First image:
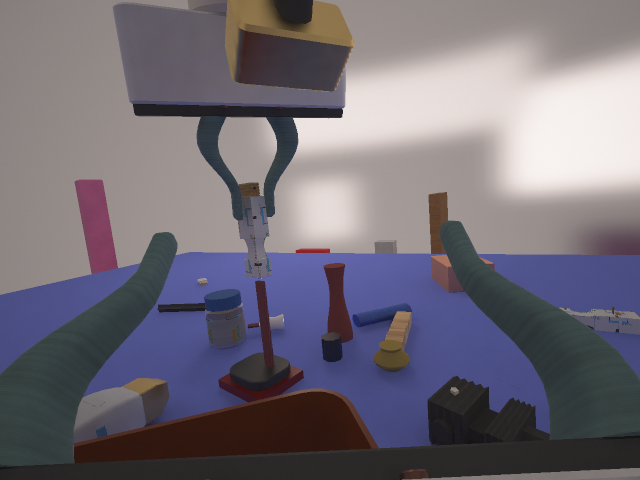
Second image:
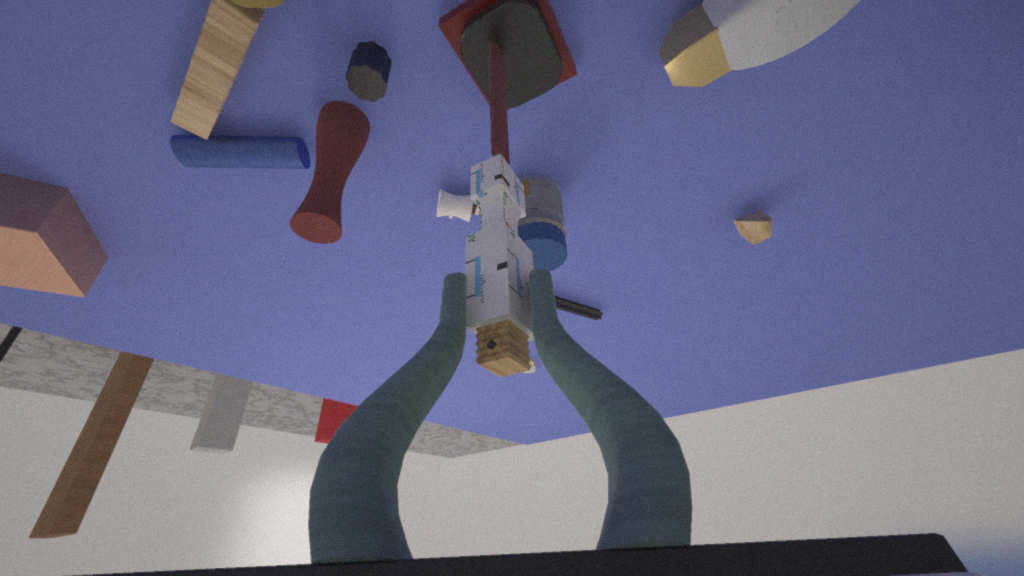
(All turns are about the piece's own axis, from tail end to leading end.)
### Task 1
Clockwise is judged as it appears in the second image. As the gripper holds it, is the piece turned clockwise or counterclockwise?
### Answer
counterclockwise
